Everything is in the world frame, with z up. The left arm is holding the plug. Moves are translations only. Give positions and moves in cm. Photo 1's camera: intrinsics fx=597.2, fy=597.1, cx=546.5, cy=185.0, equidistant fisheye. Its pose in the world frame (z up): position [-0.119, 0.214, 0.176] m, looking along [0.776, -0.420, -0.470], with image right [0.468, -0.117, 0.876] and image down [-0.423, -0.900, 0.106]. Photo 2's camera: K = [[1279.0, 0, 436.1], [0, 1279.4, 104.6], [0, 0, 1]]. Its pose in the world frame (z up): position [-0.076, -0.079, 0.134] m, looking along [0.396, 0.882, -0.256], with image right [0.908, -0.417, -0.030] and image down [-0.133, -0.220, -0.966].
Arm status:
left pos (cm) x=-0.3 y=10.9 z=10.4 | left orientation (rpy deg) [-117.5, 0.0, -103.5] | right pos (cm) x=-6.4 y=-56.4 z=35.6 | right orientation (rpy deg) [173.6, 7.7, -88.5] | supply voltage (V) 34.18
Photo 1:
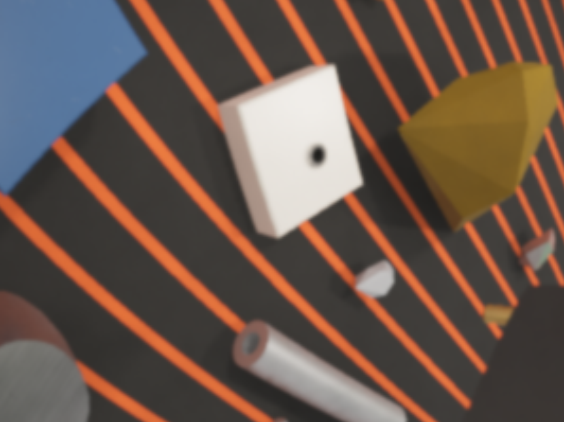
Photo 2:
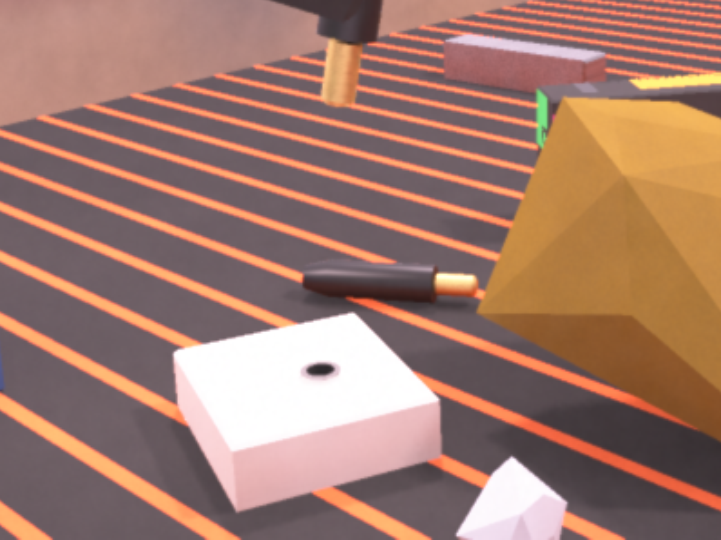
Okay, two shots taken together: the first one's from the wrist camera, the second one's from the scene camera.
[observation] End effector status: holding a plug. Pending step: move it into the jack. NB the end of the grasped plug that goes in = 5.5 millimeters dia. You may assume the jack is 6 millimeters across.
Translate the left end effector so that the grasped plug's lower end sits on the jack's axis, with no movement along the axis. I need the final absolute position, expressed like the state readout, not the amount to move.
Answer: x=0.5 y=15.1 z=10.4
